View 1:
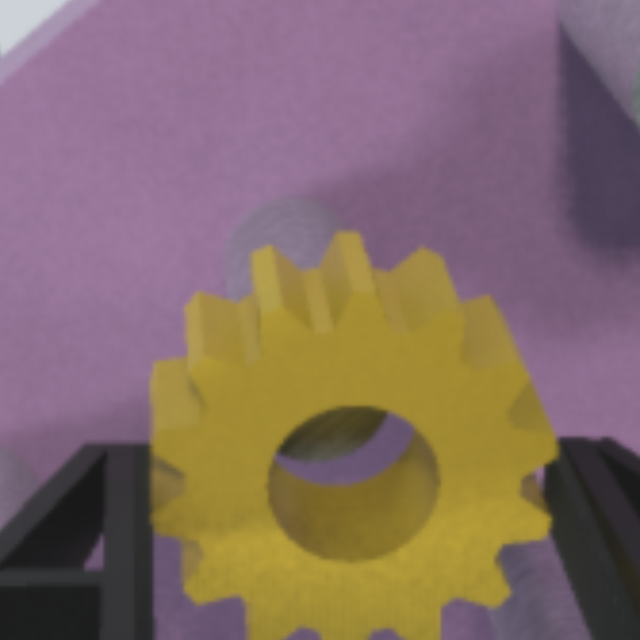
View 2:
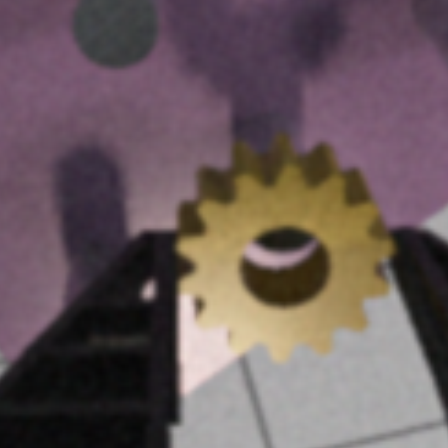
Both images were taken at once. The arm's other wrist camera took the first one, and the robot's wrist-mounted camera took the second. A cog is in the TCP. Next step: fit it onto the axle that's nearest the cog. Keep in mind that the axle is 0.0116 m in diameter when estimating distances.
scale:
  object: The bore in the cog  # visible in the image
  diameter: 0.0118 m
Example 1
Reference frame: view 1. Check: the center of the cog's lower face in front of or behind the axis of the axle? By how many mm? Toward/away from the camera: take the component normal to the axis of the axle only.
0 mm
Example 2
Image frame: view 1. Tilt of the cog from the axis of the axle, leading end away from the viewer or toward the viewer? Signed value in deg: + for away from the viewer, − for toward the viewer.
0.0
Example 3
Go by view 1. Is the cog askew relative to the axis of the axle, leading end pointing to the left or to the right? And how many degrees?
0.0 degrees
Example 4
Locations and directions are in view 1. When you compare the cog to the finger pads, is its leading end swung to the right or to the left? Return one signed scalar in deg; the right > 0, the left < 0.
0.0
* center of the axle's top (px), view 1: (315, 391)
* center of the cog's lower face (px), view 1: (337, 412)
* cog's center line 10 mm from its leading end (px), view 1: (350, 469)
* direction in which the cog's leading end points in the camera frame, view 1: [-0.01, -0.39, 0.92]
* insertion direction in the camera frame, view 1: [-0.01, -0.39, 0.92]
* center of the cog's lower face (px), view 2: (277, 228)
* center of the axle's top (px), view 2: (283, 217)
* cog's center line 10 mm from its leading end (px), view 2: (283, 259)
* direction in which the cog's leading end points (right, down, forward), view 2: [-0.01, -0.39, 0.92]
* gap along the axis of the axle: 4 mm
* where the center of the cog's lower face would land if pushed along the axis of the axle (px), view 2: (274, 217)
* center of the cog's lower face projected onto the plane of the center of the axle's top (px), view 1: (333, 391)
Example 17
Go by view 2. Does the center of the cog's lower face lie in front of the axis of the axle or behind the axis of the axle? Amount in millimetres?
0 mm
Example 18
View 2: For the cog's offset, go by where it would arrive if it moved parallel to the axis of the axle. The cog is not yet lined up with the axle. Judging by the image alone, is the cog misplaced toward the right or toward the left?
Toward the left
